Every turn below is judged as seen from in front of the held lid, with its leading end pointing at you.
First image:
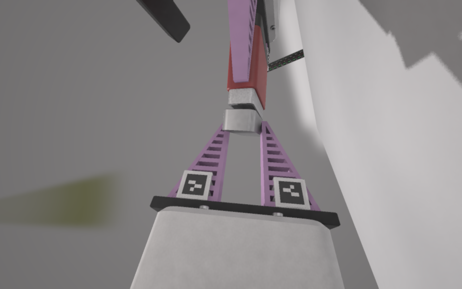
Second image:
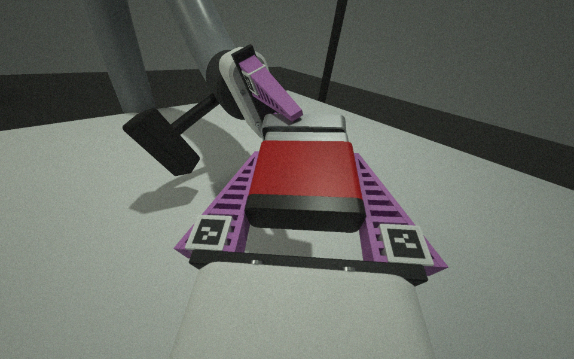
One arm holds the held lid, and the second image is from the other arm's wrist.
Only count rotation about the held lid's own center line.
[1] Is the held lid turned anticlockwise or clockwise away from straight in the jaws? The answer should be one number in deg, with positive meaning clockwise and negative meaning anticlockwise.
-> 13
